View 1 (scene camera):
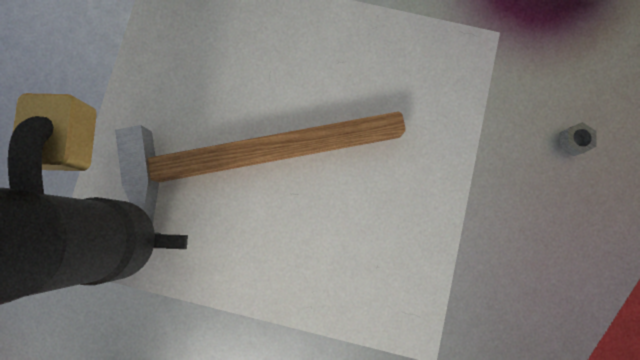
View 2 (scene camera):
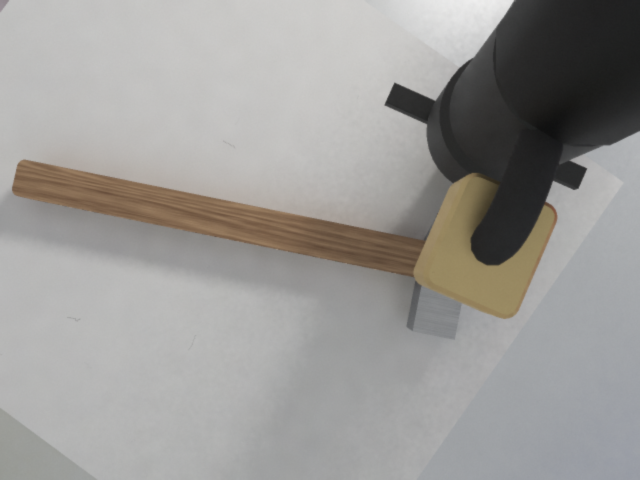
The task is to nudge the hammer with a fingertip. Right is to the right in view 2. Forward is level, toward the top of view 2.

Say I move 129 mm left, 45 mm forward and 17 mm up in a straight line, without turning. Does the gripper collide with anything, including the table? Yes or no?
No
